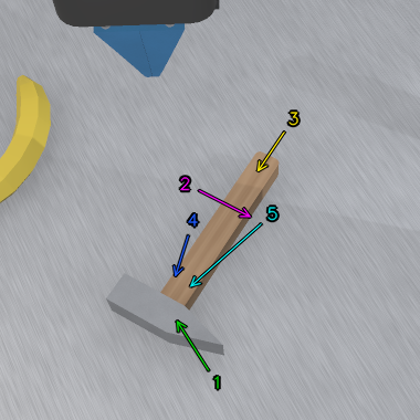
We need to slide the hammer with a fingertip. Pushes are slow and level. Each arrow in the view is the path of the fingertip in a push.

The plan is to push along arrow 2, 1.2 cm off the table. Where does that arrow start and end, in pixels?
From (199, 190) to (249, 216)

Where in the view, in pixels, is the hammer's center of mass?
(166, 306)

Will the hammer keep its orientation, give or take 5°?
No
